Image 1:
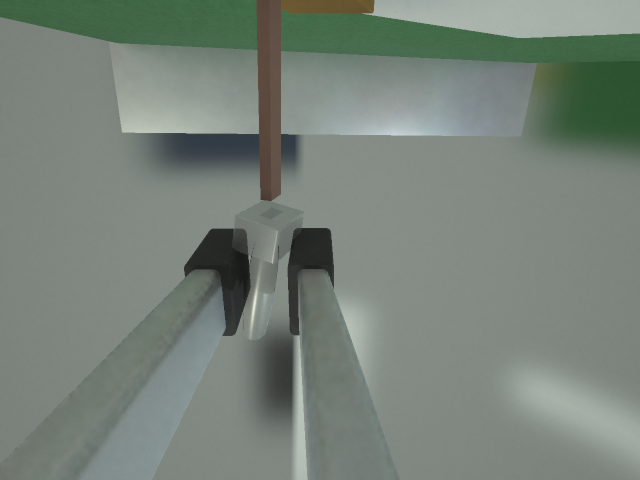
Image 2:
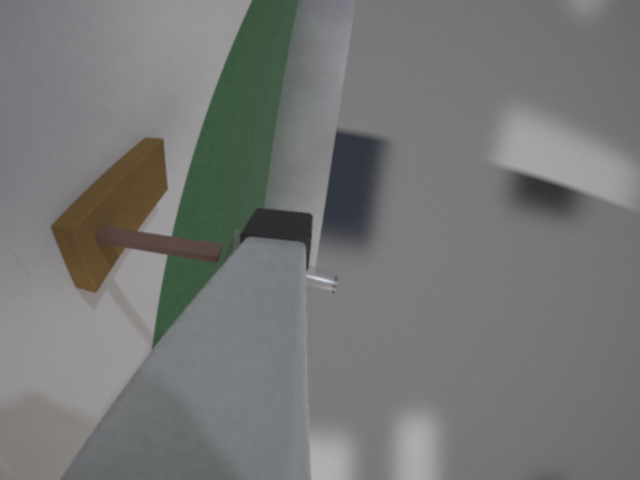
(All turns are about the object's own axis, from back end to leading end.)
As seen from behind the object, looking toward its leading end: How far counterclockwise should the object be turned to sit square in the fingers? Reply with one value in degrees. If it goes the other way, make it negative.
-20
